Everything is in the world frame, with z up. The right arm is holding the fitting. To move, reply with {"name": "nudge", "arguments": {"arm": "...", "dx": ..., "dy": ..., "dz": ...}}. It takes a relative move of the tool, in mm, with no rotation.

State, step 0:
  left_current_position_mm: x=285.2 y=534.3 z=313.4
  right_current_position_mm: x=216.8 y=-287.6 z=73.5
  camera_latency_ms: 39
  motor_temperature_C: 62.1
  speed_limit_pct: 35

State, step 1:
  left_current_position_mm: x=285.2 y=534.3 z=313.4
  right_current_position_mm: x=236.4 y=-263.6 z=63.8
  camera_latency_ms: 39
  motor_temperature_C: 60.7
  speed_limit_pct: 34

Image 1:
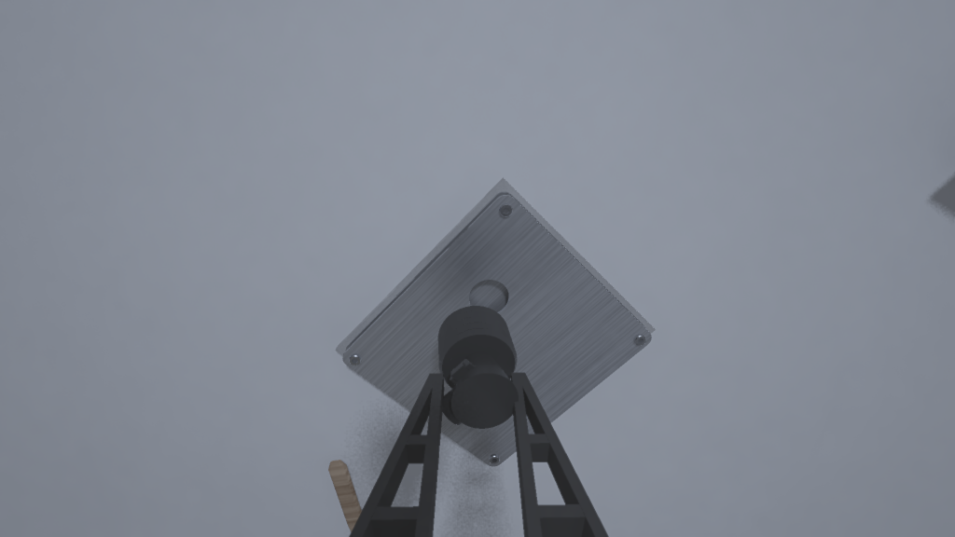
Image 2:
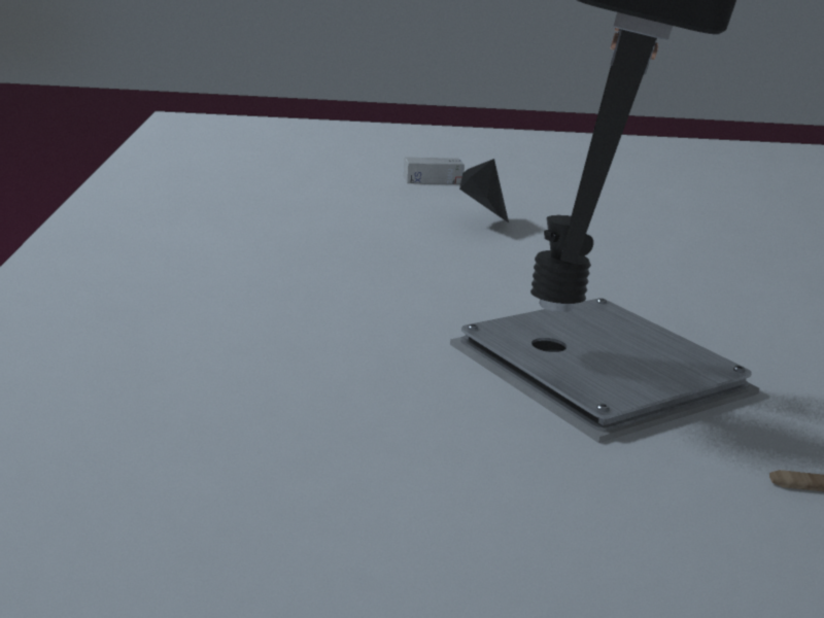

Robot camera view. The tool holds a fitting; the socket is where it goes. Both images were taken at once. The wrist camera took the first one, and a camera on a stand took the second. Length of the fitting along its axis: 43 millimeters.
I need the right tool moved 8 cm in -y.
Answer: {"name": "nudge", "arguments": {"arm": "right", "dx": 0.0, "dy": -80.0, "dz": 0.0}}
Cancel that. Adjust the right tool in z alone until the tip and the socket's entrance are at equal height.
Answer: {"name": "nudge", "arguments": {"arm": "right", "dx": 0.0, "dy": 0.0, "dz": -24.1}}
